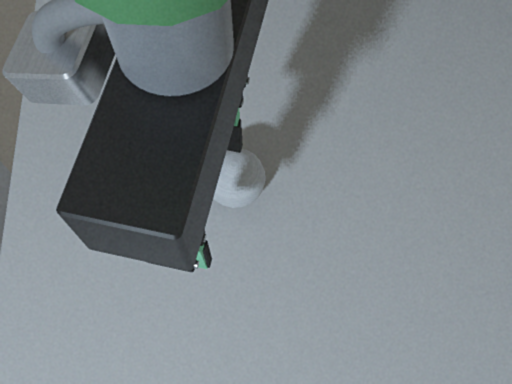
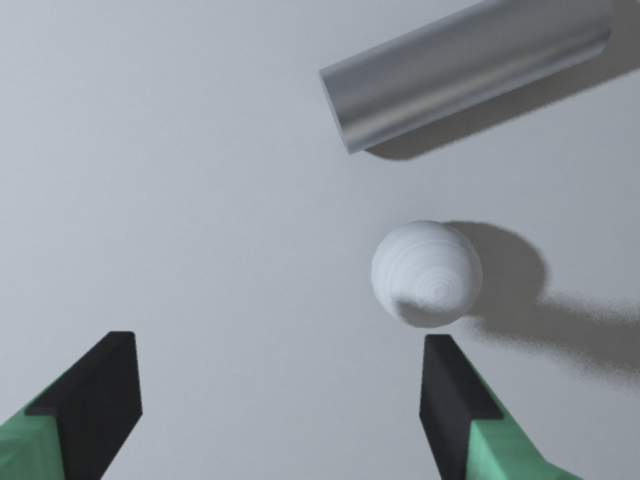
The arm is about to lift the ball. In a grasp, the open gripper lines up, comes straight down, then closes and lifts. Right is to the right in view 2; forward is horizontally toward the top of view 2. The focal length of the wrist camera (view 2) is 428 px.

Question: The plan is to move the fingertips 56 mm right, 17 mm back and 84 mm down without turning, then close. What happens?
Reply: It's held firmly, and lifts cleanly.

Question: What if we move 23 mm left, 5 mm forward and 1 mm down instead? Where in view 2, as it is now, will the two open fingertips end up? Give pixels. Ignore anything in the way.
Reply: [53, 355] and [335, 358]

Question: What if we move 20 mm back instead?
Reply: [146, 440] and [417, 442]

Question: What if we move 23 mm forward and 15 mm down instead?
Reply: [153, 273] and [414, 276]

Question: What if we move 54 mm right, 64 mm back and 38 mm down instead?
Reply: [336, 471] and [529, 473]

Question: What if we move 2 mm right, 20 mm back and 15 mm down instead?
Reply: [172, 404] and [413, 406]

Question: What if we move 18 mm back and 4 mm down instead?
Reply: [151, 424] and [415, 426]

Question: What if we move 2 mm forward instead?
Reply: [139, 366] and [421, 368]
